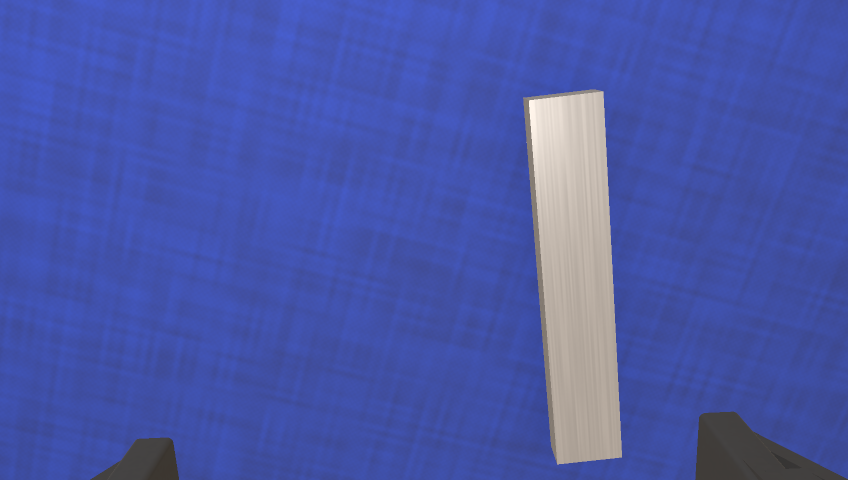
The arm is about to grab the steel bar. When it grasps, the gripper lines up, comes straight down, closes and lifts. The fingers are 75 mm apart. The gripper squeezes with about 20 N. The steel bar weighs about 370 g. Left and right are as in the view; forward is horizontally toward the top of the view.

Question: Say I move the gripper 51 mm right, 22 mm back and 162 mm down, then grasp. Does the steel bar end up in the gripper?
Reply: Yes.

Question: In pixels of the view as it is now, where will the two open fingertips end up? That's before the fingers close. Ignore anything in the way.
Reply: (460, 279) and (661, 270)

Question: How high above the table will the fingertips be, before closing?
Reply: 5 mm

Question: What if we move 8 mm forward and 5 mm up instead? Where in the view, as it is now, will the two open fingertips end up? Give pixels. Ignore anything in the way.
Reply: (164, 453) and (714, 428)

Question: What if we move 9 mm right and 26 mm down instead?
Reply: (275, 401) and (690, 382)
